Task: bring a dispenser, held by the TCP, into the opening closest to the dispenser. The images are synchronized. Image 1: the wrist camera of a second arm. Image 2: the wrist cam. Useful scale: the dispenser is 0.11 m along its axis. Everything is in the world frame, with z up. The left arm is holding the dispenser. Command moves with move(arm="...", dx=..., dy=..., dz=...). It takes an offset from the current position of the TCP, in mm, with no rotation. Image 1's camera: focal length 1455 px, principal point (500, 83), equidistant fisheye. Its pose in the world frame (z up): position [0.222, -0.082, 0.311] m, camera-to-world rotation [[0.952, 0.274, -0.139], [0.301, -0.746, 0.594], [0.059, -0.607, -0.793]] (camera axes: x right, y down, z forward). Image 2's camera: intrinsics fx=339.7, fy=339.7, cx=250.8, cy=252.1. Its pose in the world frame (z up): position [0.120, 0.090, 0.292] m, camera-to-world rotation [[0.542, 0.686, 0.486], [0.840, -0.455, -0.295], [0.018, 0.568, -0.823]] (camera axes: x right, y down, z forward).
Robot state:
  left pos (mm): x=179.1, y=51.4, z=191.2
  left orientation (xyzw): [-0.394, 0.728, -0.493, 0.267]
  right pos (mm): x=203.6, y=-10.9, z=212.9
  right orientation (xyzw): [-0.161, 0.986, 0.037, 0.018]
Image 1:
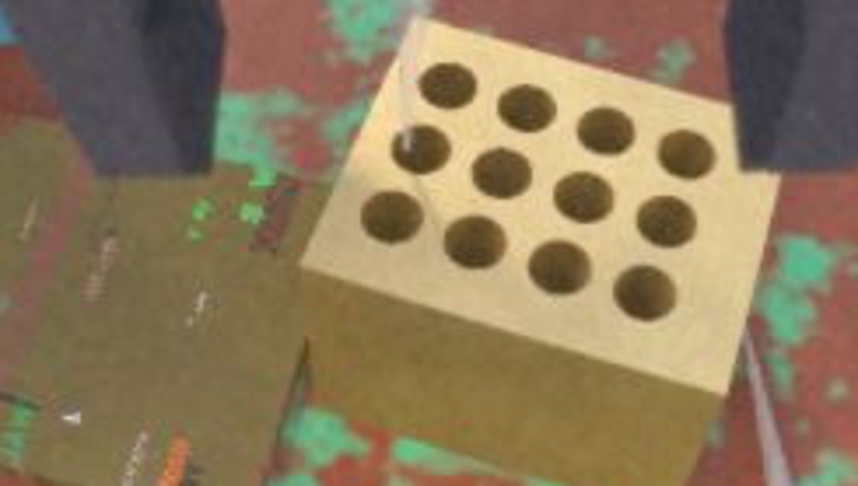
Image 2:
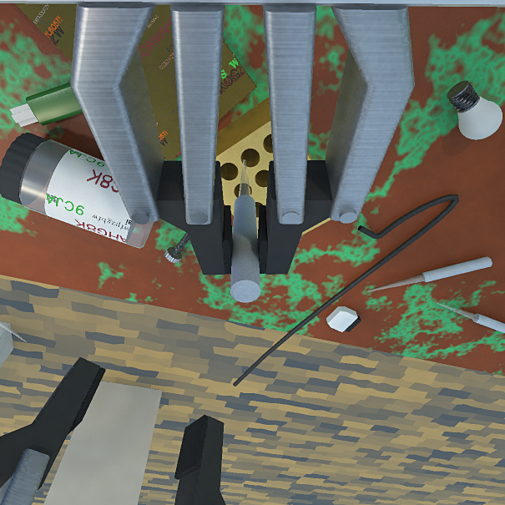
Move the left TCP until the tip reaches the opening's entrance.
move(arm="left", dx=1.7, dy=2.9, dz=-3.3)
